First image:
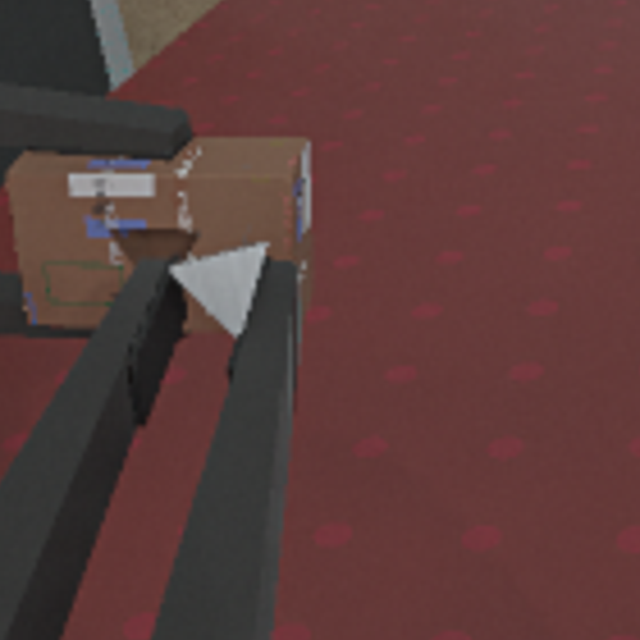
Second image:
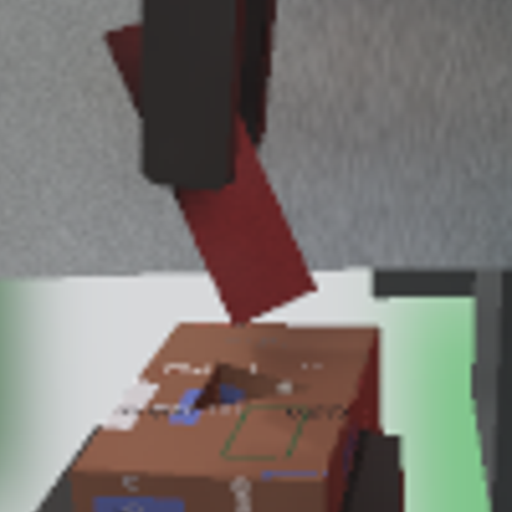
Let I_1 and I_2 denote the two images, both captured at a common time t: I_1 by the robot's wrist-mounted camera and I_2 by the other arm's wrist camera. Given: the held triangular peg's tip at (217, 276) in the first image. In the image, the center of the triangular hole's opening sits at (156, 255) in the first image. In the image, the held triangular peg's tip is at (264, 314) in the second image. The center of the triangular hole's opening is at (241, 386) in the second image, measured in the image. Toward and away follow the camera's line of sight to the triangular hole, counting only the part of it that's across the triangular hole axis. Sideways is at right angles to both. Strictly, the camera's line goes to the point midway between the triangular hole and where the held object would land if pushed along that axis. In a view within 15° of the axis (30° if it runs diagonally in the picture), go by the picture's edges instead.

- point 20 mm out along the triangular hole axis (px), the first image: (120, 320)
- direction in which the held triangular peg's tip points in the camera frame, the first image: [-0.13, -0.03, 0.99]
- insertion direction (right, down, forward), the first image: [0.11, -0.46, 0.88]
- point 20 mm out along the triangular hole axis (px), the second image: (231, 212)
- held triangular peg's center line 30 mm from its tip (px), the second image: (159, 81)
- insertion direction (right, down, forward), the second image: [0.01, 0.90, 0.43]
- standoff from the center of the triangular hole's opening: 5 mm
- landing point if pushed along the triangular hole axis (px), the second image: (266, 353)
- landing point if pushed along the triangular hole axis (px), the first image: (224, 261)
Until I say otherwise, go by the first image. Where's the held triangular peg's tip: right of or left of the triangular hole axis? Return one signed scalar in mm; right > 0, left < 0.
+9
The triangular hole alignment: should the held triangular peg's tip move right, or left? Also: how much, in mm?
left, 9 mm
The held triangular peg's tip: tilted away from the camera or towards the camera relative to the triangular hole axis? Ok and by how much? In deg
away, 29°
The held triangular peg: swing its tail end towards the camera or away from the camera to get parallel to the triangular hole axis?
away
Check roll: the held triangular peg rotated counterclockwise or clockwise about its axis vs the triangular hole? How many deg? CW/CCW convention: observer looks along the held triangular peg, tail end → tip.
counterclockwise, 12°
